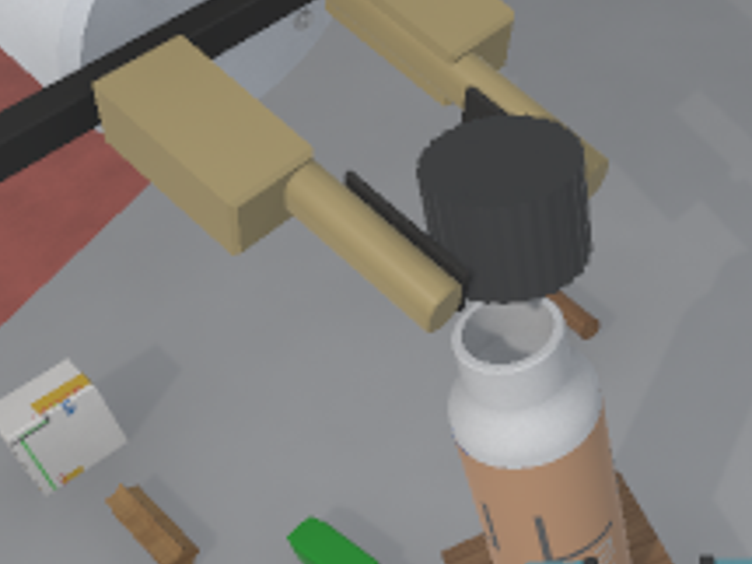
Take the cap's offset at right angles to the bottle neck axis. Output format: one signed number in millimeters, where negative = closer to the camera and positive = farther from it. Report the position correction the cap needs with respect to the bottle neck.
5.9
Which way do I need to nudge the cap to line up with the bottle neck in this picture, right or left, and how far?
Left, 4.4 mm
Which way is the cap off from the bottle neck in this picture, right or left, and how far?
Right, 4.4 mm
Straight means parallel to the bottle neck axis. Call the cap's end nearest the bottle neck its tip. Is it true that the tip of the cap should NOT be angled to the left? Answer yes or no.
yes
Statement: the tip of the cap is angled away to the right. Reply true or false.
false
